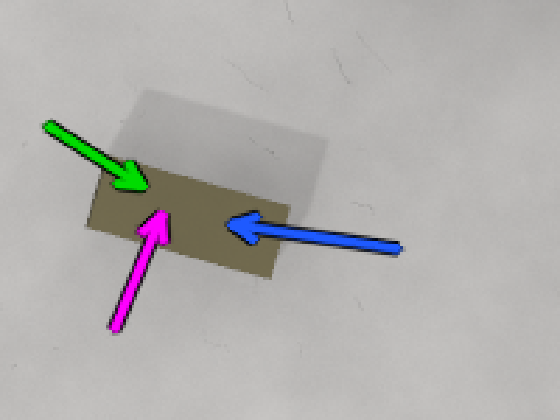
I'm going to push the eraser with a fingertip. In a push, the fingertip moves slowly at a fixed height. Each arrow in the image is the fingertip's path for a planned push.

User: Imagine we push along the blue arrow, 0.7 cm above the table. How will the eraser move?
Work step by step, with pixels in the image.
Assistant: The push goes from (396, 248) to (232, 224).
In the image, it goes mostly left.
The center of mass is at (187, 216).
The push's line passes through the center of mass.
Pushing left, through the center of mass, slides it with almost no turn.
Answer: It slides along with almost no turn.
